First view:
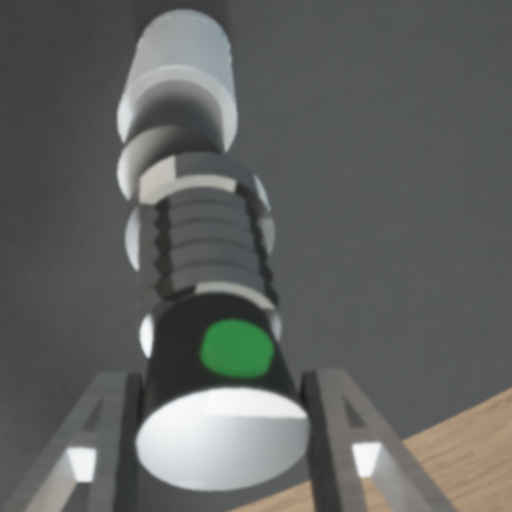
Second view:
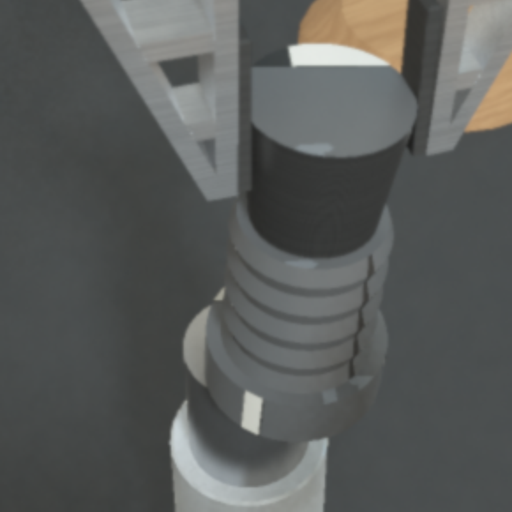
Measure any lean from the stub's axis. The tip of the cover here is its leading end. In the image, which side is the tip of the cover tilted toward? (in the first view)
Left
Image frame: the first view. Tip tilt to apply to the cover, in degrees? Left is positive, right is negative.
-4°
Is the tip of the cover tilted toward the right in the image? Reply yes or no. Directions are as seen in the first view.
no
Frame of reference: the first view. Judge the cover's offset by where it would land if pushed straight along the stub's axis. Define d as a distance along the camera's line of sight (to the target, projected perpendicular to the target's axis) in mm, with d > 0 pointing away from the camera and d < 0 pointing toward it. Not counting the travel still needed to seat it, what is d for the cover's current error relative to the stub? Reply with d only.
9
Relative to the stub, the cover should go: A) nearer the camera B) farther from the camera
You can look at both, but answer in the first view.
A
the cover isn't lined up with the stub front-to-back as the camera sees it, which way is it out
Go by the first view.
back, away from the camera
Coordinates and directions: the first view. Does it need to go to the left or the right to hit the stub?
left
